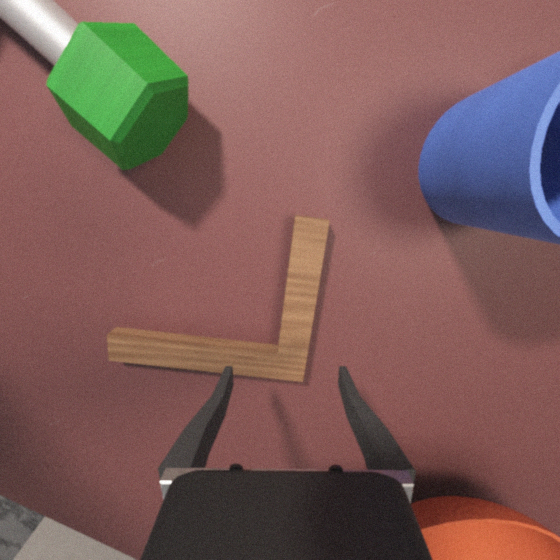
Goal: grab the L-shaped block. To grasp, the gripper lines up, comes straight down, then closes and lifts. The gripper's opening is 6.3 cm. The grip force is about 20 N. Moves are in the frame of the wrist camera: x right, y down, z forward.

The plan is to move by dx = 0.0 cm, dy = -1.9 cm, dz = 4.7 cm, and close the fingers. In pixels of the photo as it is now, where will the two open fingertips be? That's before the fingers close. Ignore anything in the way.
[243, 329] and [326, 329]

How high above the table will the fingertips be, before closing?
0.4 cm

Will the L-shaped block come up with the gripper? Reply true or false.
true

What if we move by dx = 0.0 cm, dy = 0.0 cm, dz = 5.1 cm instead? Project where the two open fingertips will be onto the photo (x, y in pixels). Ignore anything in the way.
[243, 353] and [325, 354]
